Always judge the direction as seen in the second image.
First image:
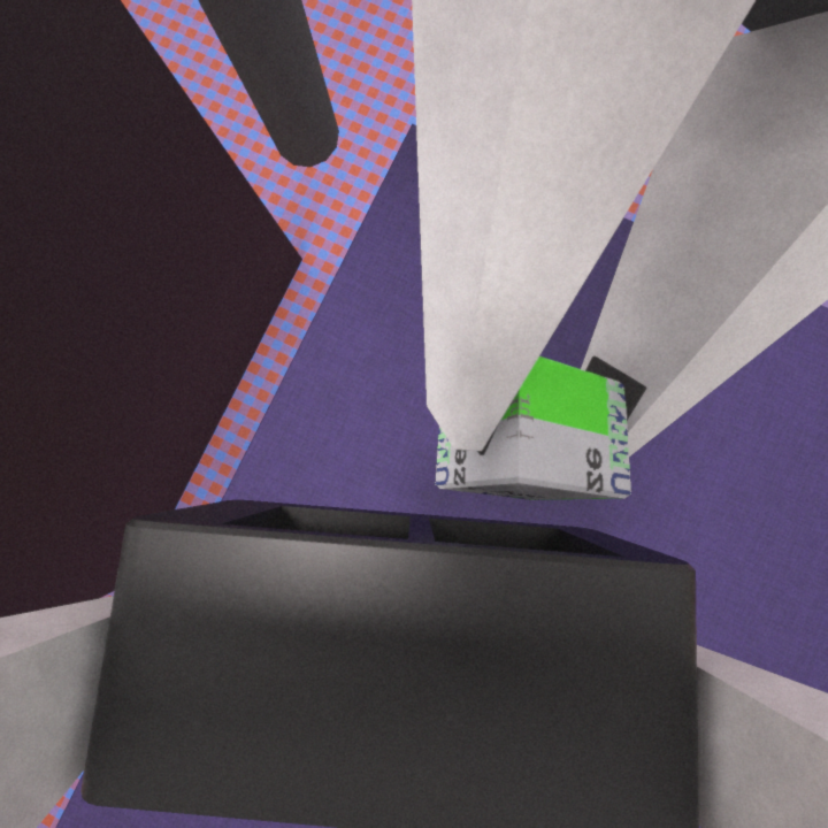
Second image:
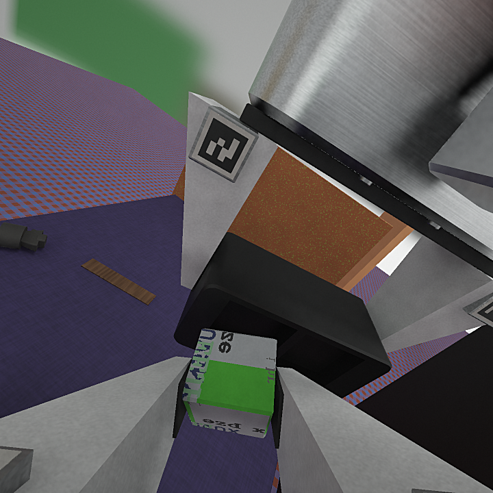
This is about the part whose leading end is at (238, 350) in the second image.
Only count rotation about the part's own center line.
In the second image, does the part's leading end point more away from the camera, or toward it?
away
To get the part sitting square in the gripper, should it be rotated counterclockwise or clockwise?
clockwise
